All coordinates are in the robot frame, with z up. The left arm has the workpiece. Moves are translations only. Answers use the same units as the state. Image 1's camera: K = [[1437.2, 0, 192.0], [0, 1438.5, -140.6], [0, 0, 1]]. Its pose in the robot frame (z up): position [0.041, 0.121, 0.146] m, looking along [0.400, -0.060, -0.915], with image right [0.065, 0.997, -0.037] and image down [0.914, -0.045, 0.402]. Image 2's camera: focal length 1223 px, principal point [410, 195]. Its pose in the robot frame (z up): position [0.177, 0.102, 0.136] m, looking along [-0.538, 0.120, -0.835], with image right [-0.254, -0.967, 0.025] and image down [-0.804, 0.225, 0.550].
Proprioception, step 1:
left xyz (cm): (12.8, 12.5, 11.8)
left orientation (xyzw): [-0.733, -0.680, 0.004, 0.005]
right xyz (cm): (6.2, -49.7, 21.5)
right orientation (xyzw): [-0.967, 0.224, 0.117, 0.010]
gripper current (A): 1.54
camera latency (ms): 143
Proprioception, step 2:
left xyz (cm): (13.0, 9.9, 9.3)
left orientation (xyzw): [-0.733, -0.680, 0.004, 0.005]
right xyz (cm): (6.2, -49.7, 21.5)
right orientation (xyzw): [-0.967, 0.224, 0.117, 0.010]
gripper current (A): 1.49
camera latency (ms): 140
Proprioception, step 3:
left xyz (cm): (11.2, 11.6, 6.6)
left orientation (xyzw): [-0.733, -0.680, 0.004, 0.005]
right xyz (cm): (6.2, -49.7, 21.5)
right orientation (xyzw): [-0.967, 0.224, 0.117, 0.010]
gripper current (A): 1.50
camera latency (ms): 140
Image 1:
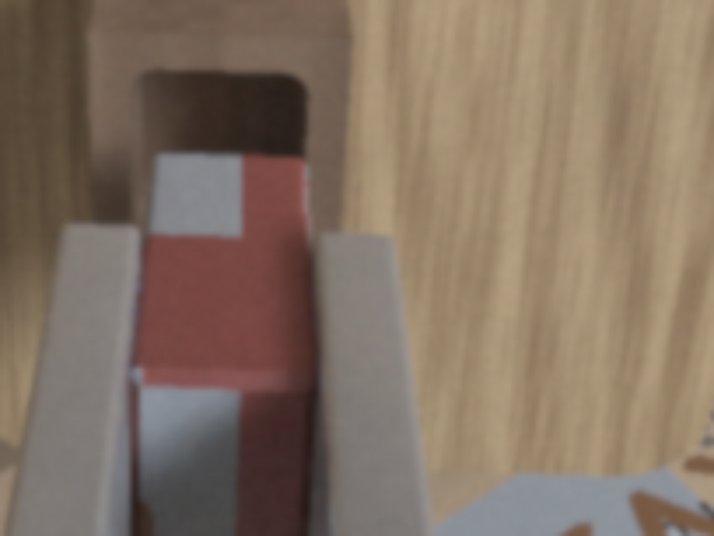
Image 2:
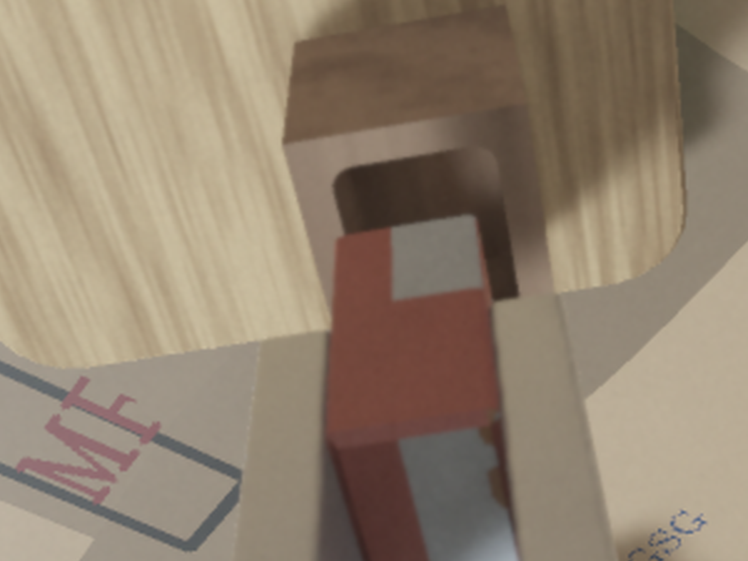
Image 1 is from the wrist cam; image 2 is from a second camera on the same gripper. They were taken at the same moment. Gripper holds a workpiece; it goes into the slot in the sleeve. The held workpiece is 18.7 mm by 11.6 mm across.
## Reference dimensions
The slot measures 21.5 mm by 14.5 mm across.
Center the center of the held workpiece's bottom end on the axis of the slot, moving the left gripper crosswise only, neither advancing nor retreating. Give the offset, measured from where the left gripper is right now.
(-0.1, -0.1, 0.0)
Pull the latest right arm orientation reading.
[-0.967, 0.224, 0.117, 0.010]
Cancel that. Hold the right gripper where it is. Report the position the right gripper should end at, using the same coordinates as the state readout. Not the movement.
(6.2, -49.7, 21.5)
